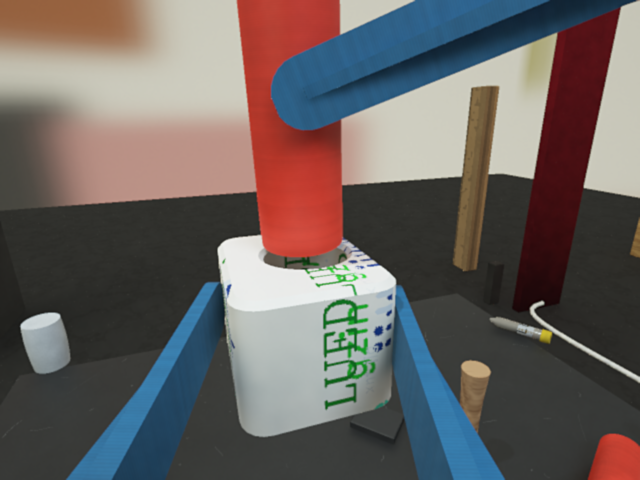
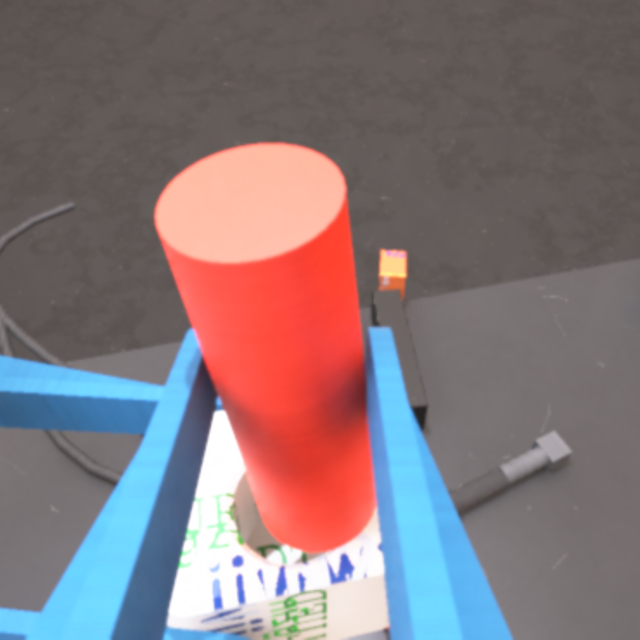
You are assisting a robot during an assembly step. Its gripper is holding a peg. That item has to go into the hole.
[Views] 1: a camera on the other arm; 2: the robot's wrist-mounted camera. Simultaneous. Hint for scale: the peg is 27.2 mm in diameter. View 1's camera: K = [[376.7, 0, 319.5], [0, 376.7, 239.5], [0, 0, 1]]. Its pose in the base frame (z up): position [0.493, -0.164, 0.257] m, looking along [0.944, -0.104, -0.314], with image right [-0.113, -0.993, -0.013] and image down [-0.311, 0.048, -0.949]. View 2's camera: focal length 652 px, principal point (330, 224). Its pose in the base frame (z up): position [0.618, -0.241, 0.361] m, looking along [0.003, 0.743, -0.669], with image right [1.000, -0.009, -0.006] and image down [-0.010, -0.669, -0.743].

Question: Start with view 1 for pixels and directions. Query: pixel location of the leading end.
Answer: (302, 239)
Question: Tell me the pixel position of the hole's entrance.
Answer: (305, 252)
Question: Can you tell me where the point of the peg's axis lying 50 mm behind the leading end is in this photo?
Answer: (293, 79)
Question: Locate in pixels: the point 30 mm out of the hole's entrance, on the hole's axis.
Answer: (302, 158)
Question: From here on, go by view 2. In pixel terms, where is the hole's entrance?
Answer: (291, 498)
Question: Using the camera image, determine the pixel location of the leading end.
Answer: (318, 490)
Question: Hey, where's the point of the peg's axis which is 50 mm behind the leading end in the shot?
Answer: (286, 350)
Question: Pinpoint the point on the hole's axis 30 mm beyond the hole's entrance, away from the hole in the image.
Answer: (287, 427)
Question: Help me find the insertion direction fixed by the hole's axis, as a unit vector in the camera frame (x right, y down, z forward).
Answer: [-0.01, 0.75, 0.67]
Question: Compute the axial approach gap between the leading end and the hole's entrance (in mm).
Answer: 2.7 mm
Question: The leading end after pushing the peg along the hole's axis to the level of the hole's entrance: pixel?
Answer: (318, 496)
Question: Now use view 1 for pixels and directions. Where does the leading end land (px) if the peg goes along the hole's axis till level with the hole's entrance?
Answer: (302, 246)
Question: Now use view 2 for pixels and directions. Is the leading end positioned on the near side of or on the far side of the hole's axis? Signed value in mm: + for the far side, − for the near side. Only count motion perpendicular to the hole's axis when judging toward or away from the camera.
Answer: +0.1
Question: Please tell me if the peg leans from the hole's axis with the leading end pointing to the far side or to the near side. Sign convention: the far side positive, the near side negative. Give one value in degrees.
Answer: -2
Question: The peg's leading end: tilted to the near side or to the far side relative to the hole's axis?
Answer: near side
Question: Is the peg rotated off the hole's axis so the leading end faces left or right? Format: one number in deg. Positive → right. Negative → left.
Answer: +6
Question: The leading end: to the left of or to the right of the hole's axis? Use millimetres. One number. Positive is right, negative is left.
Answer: +6.1
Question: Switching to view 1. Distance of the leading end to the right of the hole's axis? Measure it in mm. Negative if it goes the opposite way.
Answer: -0.8
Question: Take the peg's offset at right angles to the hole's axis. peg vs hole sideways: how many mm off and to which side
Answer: 0.8 mm, left
